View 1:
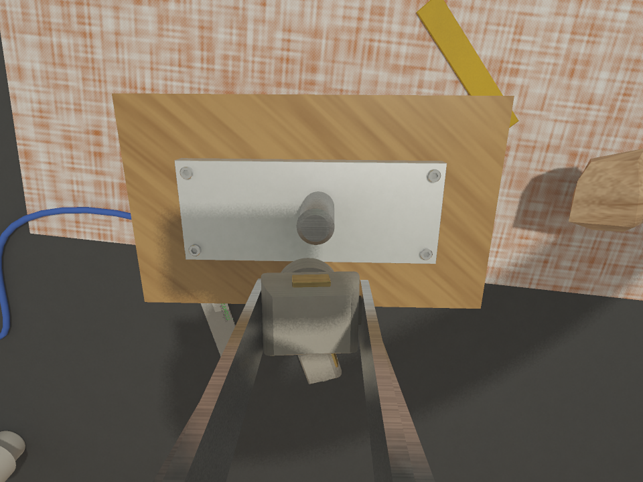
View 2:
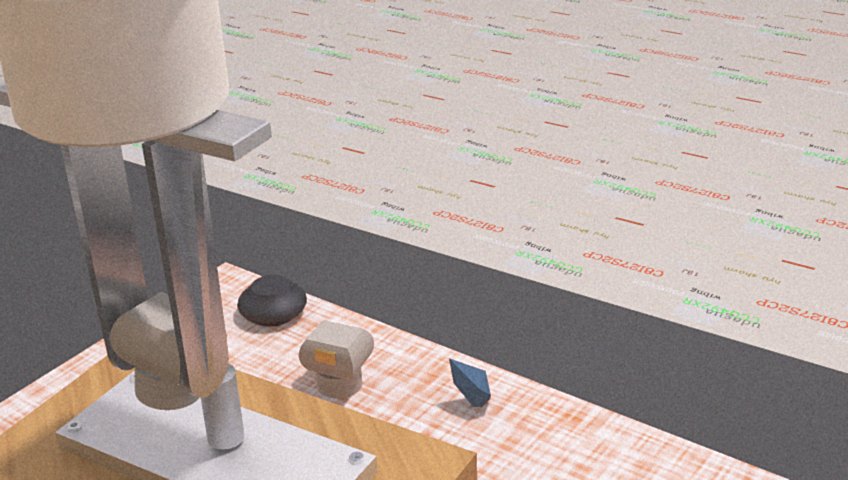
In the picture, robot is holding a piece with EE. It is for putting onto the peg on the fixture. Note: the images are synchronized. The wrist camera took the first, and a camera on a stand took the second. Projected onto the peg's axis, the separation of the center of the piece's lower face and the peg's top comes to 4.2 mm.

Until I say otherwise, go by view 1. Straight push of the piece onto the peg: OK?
Not yet. Tilt the piece's tail end 5° left and 6° farther from the camera, pivoting on its leading end. Shift the piece 23.2 mm closer to the camera. Then slide it straight on.

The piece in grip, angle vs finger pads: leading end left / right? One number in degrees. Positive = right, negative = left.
-6
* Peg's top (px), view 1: [315, 228]
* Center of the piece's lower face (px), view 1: [307, 287]
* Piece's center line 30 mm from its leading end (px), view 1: [311, 320]
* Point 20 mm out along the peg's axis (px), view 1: [312, 246]
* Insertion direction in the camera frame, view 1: [0.03, -0.33, 0.94]
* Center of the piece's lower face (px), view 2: [168, 390]
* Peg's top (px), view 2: [215, 369]
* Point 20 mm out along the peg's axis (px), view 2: [208, 325]
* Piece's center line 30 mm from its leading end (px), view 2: [169, 322]
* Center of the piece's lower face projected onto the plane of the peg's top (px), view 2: [170, 399]
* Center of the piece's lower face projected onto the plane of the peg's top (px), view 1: [308, 283]
